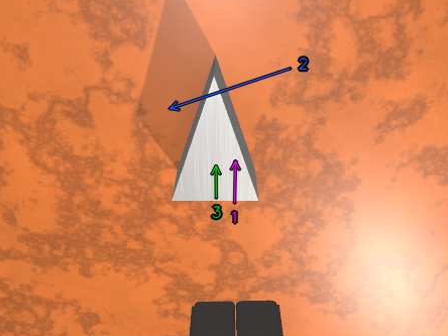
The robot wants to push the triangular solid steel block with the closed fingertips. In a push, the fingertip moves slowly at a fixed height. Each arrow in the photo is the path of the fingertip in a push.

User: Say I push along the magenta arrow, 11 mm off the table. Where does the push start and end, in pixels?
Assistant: From [234, 202] to [235, 161]

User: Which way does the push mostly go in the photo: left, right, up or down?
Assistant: up

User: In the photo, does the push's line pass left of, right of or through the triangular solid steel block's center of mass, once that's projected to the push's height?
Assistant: Right of it

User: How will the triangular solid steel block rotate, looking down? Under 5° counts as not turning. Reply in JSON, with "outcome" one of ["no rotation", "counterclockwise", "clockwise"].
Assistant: {"outcome": "counterclockwise"}
